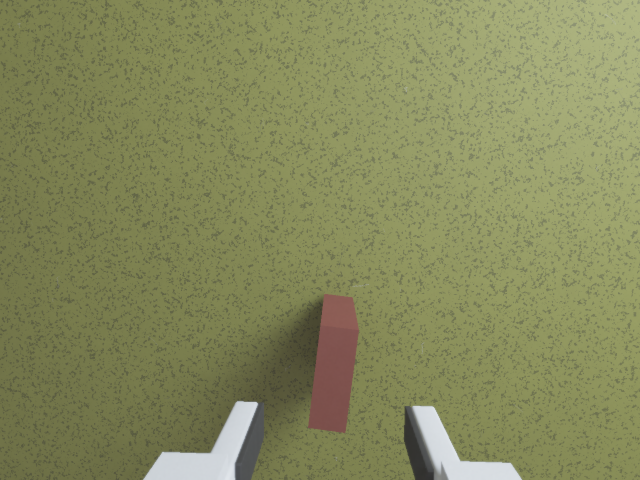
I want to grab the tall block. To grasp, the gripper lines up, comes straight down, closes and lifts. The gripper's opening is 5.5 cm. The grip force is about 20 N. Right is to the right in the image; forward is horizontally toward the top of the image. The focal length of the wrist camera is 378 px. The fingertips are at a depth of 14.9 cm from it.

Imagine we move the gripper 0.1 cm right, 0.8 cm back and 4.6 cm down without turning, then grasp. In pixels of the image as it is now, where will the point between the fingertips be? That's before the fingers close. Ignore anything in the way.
[335, 385]

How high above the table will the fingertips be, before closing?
6.2 cm

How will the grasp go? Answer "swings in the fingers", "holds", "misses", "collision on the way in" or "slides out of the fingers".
holds
